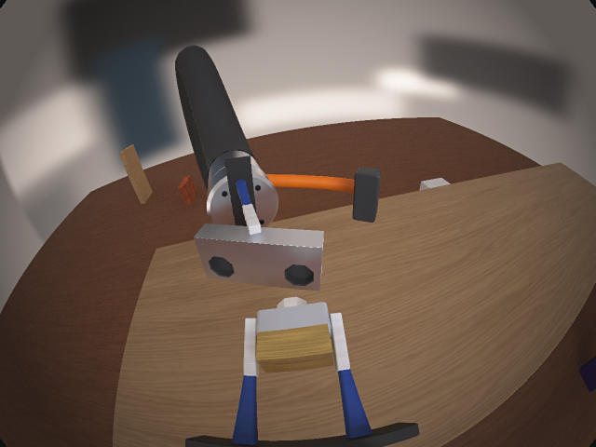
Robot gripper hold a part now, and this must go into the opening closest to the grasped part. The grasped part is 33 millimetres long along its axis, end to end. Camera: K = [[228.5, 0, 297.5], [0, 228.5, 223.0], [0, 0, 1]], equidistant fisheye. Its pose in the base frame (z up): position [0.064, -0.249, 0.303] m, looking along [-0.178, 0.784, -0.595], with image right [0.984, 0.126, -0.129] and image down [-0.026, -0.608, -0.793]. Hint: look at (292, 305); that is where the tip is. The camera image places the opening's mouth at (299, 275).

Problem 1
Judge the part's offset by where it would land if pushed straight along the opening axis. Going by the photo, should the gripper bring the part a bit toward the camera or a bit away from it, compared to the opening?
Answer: A bit away from the camera, 1.6 mm.

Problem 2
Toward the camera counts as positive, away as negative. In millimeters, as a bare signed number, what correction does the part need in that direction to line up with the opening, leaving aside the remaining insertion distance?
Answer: -1.6

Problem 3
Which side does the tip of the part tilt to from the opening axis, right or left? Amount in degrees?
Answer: 12° left

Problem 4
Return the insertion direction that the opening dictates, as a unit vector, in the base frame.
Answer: [0.00, 0.99, -0.10]

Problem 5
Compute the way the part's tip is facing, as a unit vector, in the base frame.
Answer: [-0.20, 0.98, -0.08]

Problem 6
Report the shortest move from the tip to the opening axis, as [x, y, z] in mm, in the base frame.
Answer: [-0.2, -0.2, -1.6]

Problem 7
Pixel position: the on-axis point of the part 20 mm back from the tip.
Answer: (294, 339)

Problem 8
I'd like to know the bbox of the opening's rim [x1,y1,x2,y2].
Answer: [285, 265, 312, 285]

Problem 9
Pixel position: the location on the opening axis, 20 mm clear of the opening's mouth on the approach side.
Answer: (294, 301)

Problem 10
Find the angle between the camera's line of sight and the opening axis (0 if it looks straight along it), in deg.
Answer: 46

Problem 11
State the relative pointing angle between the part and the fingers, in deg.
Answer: 13

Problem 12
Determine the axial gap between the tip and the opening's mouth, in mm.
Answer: 24.1

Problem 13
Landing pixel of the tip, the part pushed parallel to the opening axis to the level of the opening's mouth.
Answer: (299, 273)

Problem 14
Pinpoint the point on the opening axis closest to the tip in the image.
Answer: (292, 307)

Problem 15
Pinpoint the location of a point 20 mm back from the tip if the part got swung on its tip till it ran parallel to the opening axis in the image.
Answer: (286, 339)

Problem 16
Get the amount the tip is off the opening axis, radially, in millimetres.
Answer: 1.7
